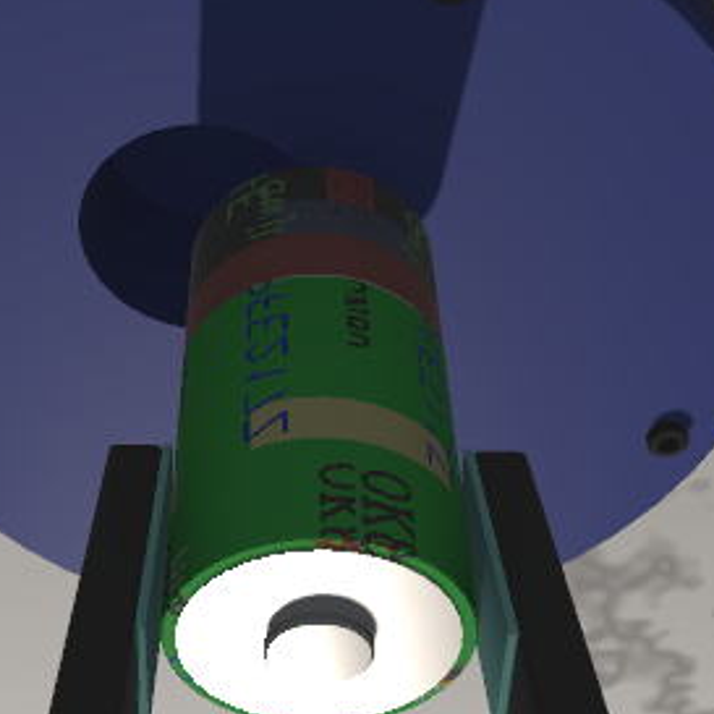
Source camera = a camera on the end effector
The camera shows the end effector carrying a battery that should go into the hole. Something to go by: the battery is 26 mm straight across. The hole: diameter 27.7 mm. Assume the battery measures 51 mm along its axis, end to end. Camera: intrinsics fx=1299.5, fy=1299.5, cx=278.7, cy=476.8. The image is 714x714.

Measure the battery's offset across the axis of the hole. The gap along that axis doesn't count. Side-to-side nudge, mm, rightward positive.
-11.9 mm
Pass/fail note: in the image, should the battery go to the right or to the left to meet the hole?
To the left
